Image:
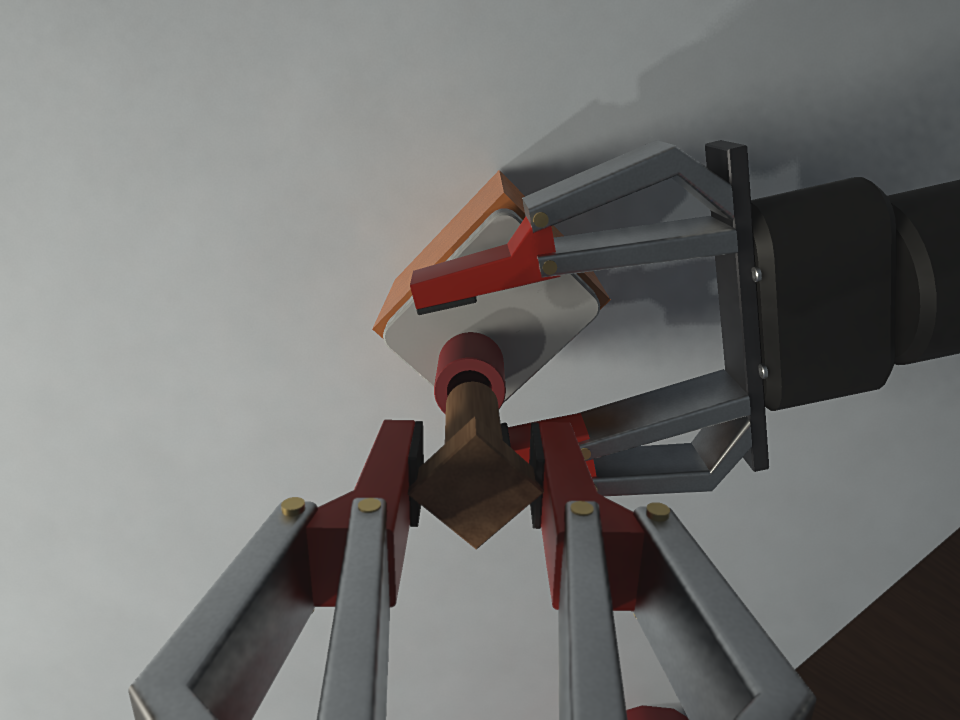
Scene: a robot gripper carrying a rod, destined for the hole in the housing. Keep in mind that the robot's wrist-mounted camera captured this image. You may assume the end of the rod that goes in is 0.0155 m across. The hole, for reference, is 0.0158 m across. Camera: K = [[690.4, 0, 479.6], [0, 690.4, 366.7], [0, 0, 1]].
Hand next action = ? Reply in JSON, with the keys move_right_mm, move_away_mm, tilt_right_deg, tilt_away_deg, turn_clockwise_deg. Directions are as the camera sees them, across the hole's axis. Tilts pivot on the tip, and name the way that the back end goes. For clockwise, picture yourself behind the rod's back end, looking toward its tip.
{"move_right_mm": -0.8, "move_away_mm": 8.6, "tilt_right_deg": -2, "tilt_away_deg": 0, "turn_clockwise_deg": 0}
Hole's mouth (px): [469, 391]
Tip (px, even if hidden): [471, 402]
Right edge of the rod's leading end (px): [491, 403]
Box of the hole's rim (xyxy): [446, 370, 492, 412]
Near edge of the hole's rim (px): [470, 370]
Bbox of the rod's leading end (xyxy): [452, 385, 490, 419]
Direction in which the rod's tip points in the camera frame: [-0.03, -0.37, 0.93]
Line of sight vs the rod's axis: 25°
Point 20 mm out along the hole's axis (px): [468, 417]
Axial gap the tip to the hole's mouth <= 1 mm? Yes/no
No
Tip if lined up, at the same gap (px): [468, 428]
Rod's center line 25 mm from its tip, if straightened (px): [470, 442]
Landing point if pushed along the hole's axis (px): [473, 368]
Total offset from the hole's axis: 9 mm
